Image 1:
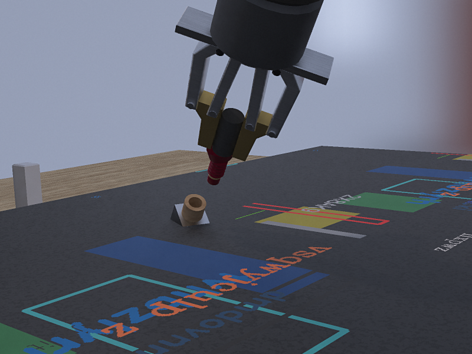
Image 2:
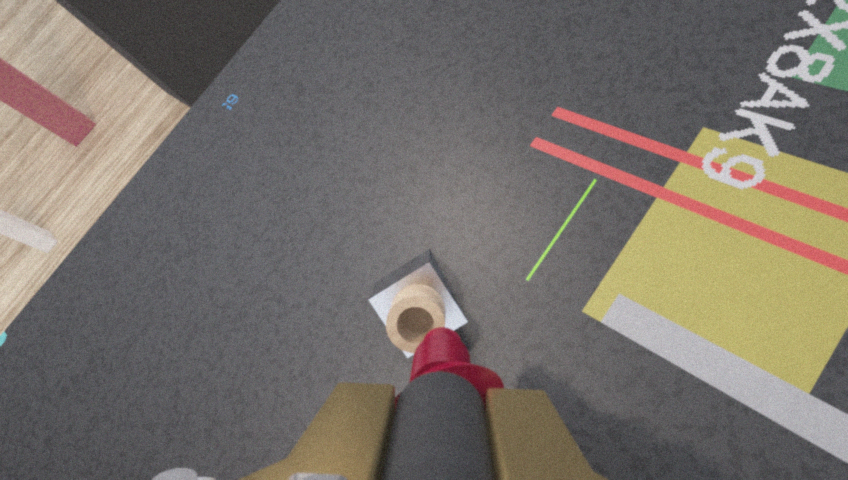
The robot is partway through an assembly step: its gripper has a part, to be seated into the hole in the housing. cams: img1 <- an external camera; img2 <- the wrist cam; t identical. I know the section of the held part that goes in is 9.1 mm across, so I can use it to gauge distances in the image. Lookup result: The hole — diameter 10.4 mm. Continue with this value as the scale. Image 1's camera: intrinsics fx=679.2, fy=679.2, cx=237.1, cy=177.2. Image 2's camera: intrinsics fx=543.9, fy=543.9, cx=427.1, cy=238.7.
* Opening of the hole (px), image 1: (195, 202)
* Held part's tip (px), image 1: (213, 180)
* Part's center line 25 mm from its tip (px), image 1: (220, 156)
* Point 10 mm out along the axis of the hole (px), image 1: (198, 193)
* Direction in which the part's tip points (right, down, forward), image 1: [-0.23, 0.67, 0.71]
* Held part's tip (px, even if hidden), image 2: (442, 345)
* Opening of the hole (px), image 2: (415, 325)
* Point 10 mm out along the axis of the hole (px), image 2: (413, 337)
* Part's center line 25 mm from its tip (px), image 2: (440, 393)
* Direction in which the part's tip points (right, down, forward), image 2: [0.04, -0.16, 0.99]
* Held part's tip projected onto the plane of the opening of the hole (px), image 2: (443, 314)
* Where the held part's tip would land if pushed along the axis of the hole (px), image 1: (206, 202)

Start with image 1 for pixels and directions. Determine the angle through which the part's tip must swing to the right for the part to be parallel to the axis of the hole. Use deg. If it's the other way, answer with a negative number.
-0.1

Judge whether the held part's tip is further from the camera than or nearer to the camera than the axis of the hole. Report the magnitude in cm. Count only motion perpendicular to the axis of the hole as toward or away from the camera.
0.30 cm further

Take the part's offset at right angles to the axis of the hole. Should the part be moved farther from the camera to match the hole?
No

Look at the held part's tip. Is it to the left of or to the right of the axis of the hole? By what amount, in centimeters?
0.77 cm right

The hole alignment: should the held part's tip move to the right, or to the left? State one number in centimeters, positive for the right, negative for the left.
-0.77
